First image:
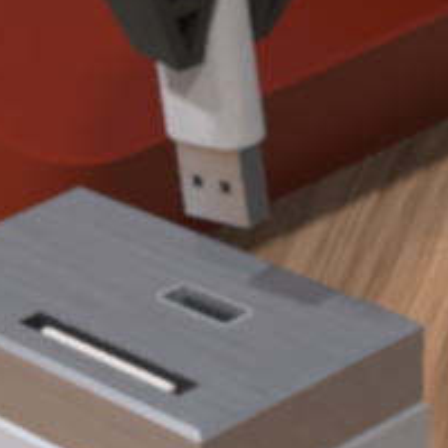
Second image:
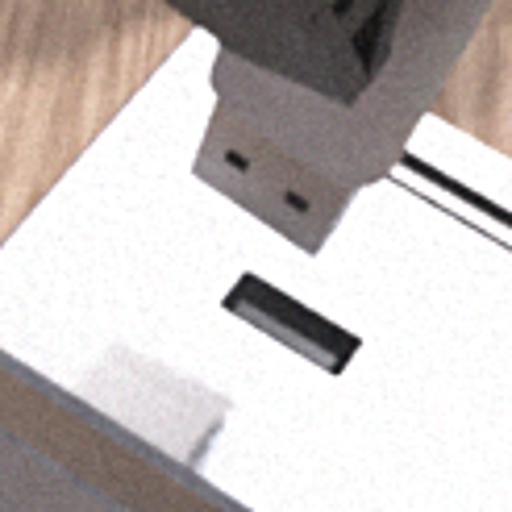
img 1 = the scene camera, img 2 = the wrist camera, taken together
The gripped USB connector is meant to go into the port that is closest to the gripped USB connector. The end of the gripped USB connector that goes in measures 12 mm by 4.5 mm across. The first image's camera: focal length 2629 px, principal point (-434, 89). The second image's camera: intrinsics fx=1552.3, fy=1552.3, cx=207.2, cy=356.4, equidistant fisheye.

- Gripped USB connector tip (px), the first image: (227, 216)
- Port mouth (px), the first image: (204, 304)
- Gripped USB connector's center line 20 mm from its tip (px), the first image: (209, 84)
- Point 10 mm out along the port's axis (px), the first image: (202, 242)
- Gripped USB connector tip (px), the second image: (264, 199)
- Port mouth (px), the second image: (291, 323)
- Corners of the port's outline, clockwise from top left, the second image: (245, 265), (368, 340), (338, 382), (214, 306)
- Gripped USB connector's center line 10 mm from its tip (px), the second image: (297, 129)
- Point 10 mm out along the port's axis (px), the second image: (307, 261)
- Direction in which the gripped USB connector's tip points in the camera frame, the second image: [-0.20, 0.41, 0.89]
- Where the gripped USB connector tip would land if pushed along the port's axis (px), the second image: (244, 301)
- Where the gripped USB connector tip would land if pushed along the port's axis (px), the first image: (230, 312)

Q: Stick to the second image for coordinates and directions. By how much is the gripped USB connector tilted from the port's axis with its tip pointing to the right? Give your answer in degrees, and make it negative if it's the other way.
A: -7

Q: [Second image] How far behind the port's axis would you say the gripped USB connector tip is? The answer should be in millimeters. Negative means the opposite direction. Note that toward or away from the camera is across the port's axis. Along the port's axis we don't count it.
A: 1

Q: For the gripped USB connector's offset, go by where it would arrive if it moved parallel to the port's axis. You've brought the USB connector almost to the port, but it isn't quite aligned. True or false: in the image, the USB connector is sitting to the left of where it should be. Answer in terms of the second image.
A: True

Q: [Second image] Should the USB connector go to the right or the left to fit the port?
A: It should go to the right.
